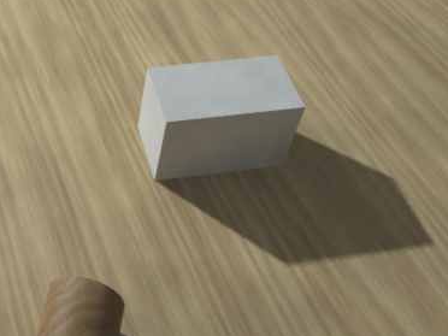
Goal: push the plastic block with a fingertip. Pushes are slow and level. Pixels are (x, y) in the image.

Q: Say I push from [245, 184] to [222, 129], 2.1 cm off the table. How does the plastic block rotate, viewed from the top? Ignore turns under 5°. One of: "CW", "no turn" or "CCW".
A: no turn
